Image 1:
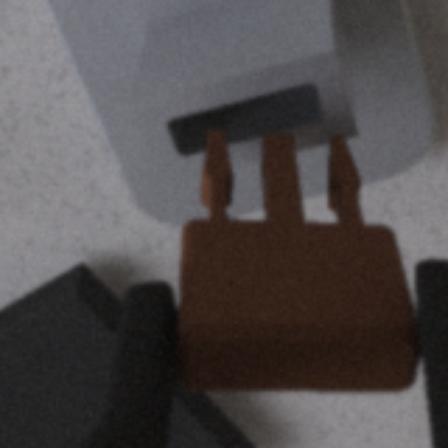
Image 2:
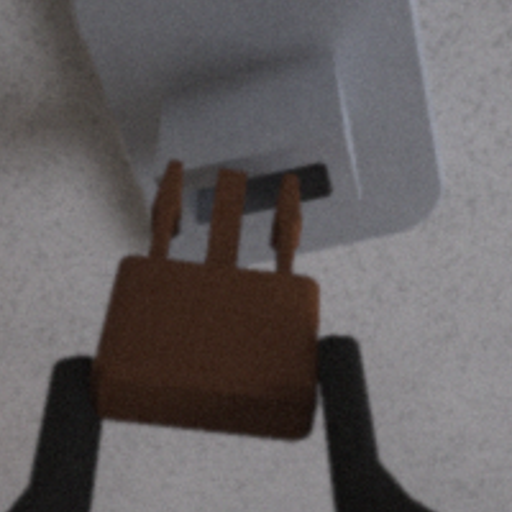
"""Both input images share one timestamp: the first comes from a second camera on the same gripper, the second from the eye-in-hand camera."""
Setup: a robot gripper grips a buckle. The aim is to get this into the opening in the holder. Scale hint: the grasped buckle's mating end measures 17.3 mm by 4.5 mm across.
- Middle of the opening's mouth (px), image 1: x=246, y=120
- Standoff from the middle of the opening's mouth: 0.20 cm
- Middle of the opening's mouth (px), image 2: x=259, y=194
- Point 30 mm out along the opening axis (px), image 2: x=261, y=351
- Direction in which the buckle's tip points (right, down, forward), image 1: [-0.11, -0.55, 0.83]
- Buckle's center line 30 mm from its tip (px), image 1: x=294, y=304
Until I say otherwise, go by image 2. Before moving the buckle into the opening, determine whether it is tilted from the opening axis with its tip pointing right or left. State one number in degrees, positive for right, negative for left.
3
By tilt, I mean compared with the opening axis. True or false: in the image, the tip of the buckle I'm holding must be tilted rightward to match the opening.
False
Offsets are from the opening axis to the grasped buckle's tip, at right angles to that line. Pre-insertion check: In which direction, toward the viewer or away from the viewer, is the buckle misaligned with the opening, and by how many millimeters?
Toward the viewer, 2.8 mm
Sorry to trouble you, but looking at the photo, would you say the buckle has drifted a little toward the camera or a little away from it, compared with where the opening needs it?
toward
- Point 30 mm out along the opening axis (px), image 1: x=238, y=273
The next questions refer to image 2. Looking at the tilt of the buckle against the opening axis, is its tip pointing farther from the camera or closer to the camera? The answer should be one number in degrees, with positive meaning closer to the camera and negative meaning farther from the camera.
1
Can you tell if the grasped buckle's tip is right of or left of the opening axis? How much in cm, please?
Left, 0.34 cm
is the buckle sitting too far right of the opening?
no
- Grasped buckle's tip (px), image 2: x=231, y=183
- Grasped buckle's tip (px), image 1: x=276, y=150
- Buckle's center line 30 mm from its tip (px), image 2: x=210, y=346
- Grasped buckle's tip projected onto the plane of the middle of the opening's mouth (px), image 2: x=231, y=174
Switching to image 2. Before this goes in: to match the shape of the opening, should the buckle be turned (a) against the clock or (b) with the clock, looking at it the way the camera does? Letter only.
a
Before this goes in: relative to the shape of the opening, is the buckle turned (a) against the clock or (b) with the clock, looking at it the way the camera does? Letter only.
b
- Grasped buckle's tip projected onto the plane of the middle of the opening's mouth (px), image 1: x=276, y=141
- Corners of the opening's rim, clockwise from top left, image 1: x=164, y=120, x=315, y=81, x=327, y=120, x=179, y=158
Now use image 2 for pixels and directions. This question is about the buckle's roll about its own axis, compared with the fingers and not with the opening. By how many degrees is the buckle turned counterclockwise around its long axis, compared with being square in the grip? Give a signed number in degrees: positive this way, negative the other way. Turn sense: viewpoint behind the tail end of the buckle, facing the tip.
-11
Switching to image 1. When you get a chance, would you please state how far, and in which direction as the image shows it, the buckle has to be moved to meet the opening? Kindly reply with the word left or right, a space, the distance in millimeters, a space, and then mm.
left 3.6 mm
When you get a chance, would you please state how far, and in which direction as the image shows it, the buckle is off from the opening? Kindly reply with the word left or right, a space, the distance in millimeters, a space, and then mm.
right 3.6 mm
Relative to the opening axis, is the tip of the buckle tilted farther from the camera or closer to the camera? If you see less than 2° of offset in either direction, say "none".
none
